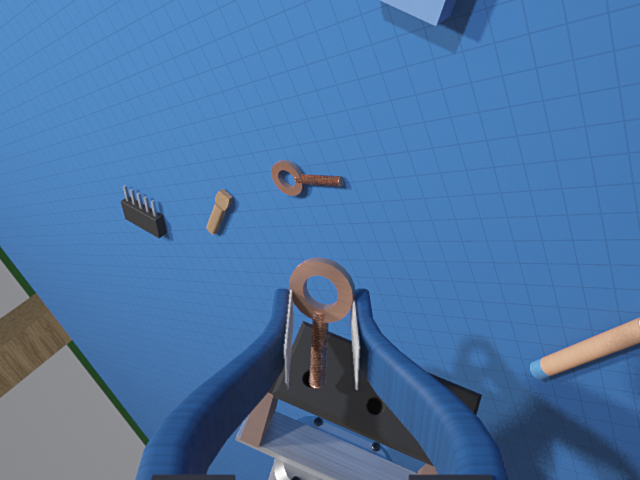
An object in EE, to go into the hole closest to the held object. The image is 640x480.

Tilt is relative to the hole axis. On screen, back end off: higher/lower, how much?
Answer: Higher, 45°
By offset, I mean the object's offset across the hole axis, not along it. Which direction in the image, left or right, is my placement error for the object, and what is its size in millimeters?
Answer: Right, 2.2 mm
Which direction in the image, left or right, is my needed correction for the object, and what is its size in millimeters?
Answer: Left, 2.2 mm
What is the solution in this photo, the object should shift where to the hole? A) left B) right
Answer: A
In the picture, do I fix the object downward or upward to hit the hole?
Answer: Fix it upward in the picture.
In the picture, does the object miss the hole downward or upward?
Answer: It misses downward in the picture.
